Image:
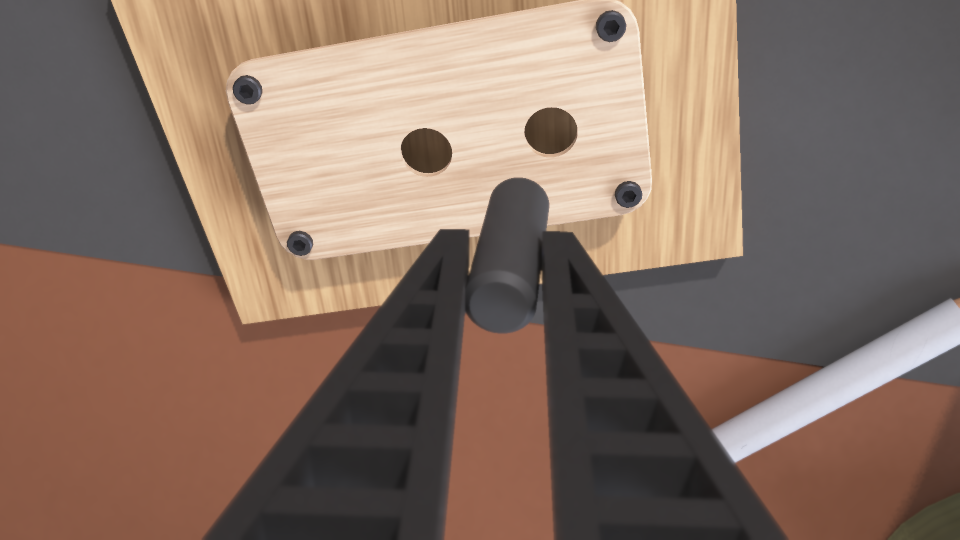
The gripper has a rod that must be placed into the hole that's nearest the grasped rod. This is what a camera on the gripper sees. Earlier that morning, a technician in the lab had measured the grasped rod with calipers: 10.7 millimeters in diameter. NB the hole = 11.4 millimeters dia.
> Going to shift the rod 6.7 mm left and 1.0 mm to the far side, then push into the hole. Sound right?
Not yet. That move goes the wrong way. Tilt the rod's rear end 5° right, pivoting on its leading end. Shift the rod 6.7 mm right and 1.0 mm to the far side. Then slide it straight in.
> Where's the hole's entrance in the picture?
(550, 132)
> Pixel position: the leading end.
(519, 202)
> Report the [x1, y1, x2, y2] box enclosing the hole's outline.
[524, 107, 577, 157]
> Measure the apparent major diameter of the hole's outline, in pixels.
54
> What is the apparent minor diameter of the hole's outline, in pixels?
50
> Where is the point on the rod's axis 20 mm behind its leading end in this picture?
(508, 256)
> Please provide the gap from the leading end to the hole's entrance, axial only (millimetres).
34.1
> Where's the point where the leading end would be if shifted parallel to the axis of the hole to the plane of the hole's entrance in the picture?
(519, 130)
